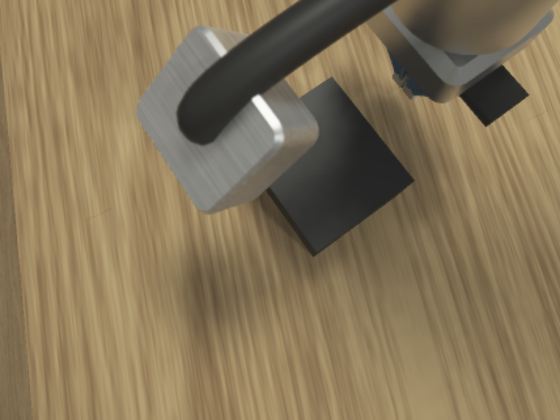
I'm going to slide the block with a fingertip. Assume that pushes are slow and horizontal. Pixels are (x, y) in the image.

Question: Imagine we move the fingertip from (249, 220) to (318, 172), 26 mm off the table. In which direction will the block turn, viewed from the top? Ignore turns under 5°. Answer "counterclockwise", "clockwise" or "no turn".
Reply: no turn
